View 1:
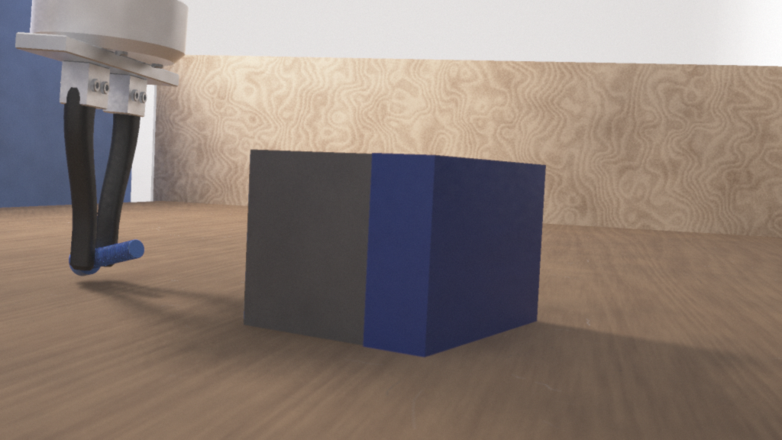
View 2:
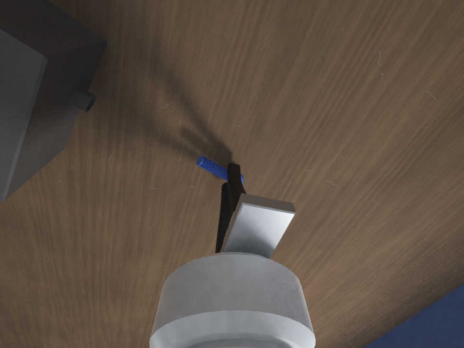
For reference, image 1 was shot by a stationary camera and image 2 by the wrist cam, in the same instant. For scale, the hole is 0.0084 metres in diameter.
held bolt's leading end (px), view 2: (199, 160)
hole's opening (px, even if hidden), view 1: (281, 260)
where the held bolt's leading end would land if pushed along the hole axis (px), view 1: (274, 265)
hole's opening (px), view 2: (91, 104)
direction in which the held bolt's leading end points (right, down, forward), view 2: [-0.70, -0.39, -0.60]
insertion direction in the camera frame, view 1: [0.85, 0.07, -0.52]
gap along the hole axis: 70.7 mm

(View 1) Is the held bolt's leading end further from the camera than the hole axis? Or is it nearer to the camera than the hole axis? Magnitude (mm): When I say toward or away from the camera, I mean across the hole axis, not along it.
3.4 mm nearer

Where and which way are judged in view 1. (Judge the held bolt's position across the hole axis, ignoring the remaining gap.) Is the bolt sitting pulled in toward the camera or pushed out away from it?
Pulled in toward the camera, 3.4 mm.

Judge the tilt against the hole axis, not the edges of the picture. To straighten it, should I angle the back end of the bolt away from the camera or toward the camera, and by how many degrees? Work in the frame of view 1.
Toward the camera, 7 degrees

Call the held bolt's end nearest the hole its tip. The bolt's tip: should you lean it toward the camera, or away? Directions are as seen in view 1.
away
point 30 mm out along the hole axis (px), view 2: (140, 132)
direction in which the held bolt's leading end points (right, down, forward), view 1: [0.79, -0.16, -0.59]
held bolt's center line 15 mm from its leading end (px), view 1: (114, 254)

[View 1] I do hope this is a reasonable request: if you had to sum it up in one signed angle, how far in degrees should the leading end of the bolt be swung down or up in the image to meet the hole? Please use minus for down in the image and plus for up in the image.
-13°

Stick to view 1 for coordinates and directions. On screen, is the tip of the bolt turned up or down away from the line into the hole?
up
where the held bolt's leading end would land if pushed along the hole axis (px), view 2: (94, 98)
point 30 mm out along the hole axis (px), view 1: (219, 253)
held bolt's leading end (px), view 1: (136, 248)

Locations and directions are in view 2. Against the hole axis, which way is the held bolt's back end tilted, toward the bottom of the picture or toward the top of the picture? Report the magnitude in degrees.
2° up

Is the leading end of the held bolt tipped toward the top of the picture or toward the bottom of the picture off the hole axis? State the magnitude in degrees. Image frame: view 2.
2° down

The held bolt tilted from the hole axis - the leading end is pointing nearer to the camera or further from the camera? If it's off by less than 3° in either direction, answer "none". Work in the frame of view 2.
nearer
